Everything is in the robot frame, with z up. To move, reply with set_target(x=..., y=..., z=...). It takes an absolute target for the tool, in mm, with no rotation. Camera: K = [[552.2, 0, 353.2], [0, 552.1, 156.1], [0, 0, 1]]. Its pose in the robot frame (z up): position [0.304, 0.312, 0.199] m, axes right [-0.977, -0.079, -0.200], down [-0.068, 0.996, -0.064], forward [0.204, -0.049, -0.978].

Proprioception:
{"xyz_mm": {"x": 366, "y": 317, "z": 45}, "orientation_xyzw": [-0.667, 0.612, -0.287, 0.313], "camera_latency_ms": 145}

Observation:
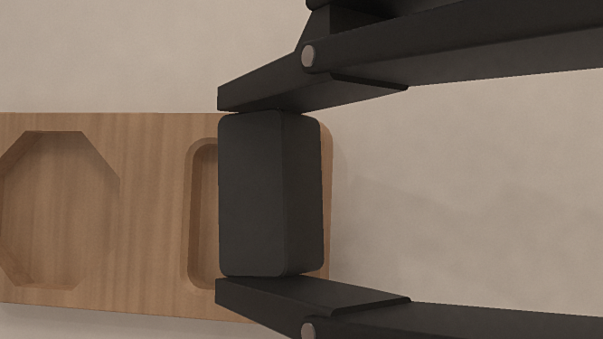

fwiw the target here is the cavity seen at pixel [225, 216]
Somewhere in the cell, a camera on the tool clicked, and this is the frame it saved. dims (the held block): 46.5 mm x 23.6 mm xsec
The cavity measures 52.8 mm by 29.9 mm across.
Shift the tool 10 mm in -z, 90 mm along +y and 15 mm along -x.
set_target(x=351, y=407, z=35)
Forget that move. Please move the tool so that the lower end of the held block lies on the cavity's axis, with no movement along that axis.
set_target(x=396, y=328, z=45)
